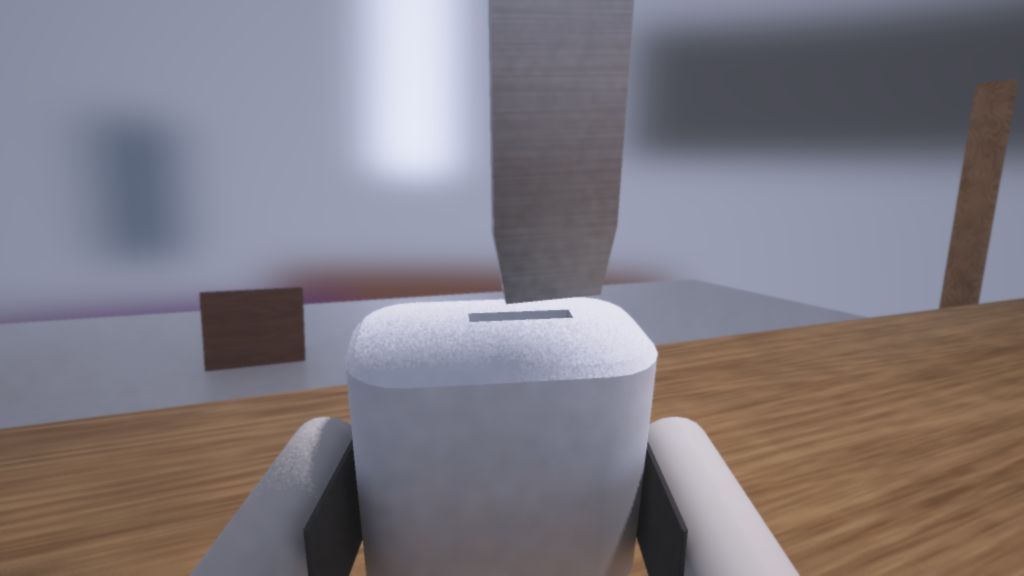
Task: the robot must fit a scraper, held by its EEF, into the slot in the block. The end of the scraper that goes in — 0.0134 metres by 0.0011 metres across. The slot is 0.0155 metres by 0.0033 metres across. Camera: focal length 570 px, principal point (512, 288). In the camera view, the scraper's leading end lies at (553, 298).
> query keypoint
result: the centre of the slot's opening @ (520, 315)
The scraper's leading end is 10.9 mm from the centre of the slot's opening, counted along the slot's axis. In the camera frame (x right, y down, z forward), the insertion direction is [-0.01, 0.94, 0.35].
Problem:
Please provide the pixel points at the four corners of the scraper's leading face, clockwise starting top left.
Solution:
(505, 302), (598, 293), (600, 294), (506, 304)
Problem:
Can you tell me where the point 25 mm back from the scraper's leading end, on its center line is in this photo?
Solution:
(561, 52)
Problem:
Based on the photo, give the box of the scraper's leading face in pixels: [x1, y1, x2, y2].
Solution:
[505, 293, 600, 304]
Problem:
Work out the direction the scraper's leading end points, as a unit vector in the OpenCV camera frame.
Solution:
[0.00, 0.92, 0.39]
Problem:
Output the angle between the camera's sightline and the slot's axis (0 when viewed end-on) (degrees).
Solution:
67°
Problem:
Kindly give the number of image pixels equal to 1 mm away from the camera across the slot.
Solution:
2.6
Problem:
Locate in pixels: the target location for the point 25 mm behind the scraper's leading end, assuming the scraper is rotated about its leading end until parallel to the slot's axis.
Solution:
(564, 52)
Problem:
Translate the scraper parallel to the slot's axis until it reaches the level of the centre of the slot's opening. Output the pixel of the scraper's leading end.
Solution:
(549, 385)
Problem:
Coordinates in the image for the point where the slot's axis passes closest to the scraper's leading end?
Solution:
(521, 245)
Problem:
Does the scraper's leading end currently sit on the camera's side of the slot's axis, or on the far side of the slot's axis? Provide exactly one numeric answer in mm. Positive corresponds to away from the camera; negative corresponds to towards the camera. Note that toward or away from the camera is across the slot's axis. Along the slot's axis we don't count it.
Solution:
-20.3
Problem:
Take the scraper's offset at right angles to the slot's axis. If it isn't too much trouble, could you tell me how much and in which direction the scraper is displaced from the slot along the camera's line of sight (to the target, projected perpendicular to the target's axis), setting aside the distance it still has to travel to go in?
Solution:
20.3 mm toward the camera
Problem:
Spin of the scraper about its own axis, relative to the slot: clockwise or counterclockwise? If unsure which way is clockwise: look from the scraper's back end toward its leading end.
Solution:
Counterclockwise
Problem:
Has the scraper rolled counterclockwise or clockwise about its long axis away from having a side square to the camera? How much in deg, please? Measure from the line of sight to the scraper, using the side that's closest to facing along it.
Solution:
Counterclockwise, 18°
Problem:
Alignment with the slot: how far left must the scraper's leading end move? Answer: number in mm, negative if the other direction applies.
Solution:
+4.1
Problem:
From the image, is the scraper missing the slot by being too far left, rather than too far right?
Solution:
No
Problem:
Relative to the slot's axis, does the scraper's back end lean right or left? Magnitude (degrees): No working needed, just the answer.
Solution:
Left, 1°
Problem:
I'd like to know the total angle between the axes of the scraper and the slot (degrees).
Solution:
2°
